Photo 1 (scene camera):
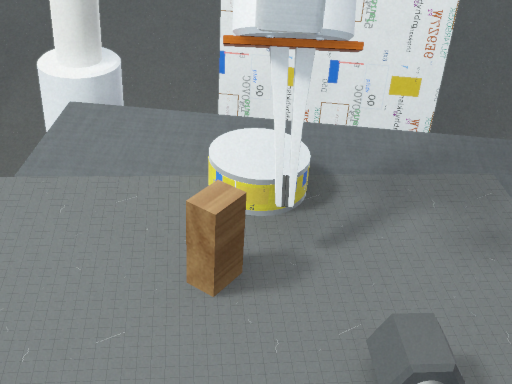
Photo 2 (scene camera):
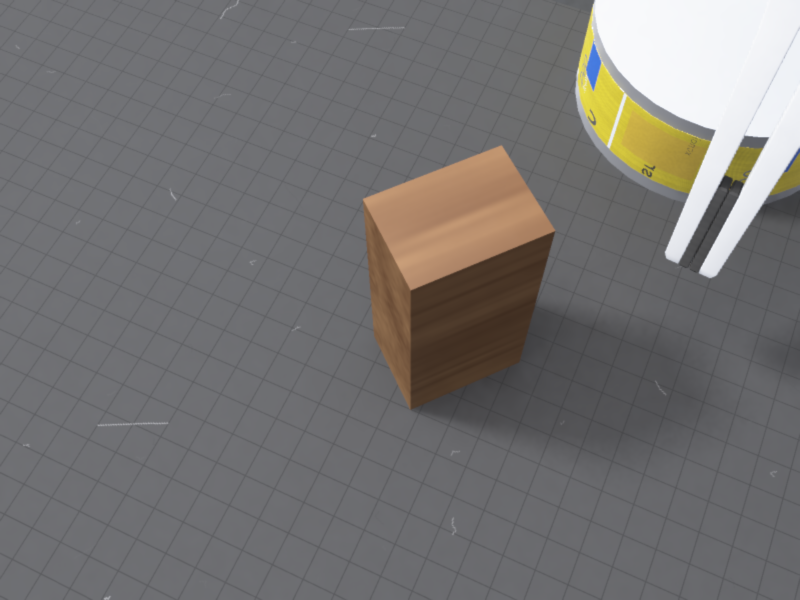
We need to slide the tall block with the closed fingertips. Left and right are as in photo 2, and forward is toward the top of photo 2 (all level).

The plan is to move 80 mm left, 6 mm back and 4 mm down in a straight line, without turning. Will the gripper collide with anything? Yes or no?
Yes
